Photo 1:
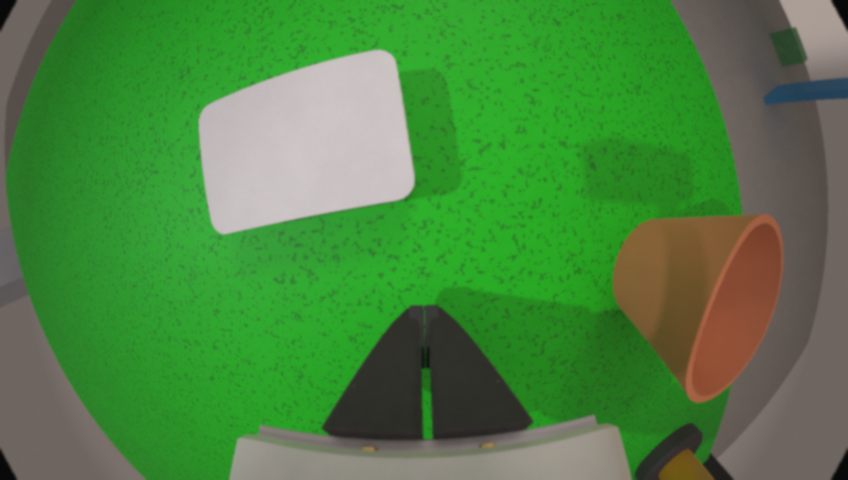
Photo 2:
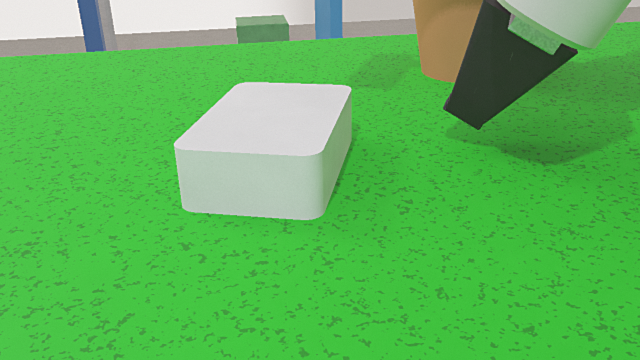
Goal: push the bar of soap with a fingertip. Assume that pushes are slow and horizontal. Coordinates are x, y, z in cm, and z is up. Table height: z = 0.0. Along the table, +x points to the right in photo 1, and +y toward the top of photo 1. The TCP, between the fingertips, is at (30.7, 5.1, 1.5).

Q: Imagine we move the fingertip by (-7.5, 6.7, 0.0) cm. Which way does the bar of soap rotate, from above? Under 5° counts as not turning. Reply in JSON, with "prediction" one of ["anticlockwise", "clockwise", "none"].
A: {"prediction": "clockwise"}

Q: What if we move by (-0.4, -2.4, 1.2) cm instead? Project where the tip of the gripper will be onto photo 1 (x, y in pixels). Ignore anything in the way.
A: (414, 377)
